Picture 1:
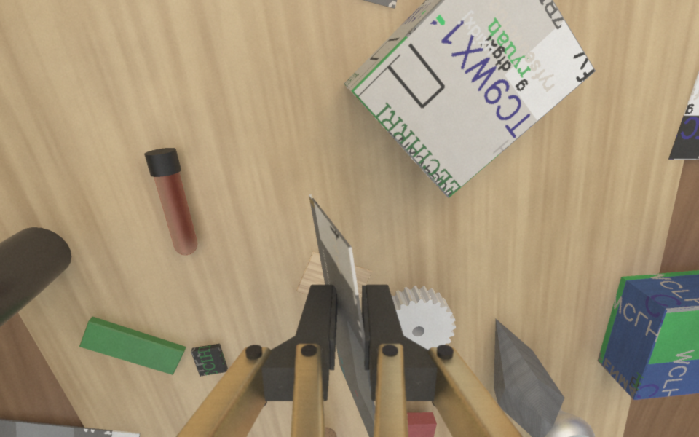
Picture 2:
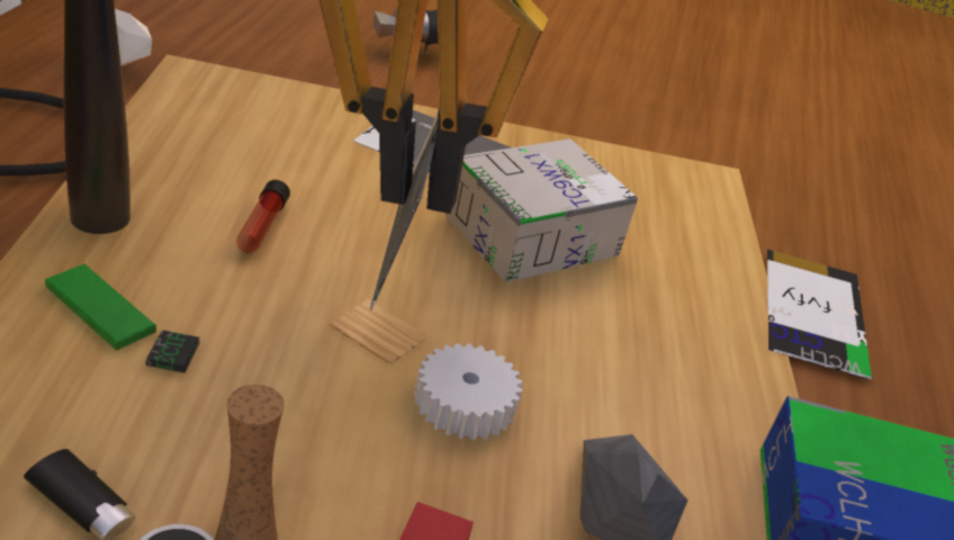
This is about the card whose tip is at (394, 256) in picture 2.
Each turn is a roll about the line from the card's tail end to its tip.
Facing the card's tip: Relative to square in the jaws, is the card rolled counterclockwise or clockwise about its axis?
clockwise
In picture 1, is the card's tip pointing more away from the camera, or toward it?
away
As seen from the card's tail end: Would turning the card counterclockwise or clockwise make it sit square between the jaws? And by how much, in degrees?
17° clockwise
